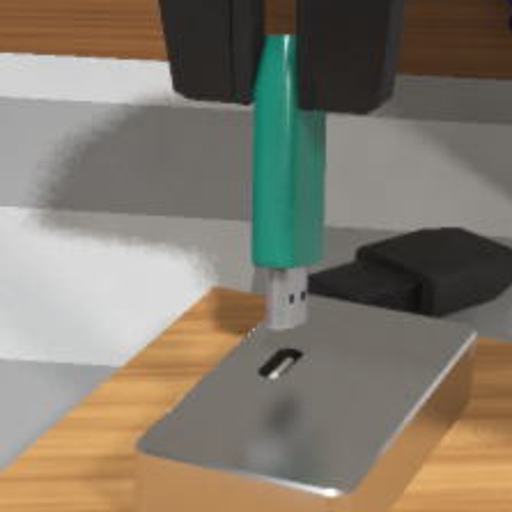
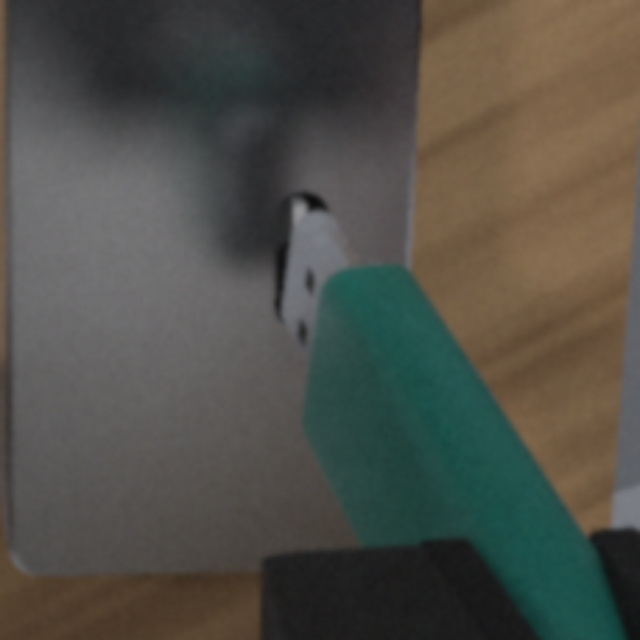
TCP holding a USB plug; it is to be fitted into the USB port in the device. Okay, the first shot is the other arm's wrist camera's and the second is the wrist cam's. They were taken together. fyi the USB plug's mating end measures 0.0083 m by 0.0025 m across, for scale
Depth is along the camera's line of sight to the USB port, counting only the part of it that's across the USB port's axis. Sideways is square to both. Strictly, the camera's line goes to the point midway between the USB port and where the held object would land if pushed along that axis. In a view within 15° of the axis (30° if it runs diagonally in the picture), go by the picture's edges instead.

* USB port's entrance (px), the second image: [301, 260]
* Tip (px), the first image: [286, 325]
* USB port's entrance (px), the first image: [280, 362]
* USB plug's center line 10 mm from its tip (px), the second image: [375, 388]
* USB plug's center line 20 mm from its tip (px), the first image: [289, 148]
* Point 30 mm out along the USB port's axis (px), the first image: [293, 114]
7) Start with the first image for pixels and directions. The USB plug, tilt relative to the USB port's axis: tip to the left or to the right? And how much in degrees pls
2 degrees right
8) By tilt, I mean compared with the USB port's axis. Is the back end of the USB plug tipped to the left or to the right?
left
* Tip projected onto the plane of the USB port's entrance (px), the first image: [284, 372]
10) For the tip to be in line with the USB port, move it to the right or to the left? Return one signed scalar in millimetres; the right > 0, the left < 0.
-0.5
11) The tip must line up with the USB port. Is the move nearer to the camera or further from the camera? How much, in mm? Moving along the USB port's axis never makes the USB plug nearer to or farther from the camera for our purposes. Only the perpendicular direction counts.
2.5 mm further
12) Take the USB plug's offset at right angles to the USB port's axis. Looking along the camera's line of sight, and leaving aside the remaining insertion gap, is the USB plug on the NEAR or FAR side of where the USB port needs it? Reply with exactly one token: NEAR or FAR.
NEAR
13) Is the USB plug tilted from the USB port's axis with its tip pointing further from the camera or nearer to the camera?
Nearer
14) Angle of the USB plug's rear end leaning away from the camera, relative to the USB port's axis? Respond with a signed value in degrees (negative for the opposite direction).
+17
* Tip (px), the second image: [306, 267]
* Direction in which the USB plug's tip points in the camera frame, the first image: [-0.01, 0.98, 0.19]
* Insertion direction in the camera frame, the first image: [-0.03, 0.89, 0.46]
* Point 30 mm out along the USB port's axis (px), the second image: [473, 541]
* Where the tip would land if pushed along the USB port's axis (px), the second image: [281, 227]
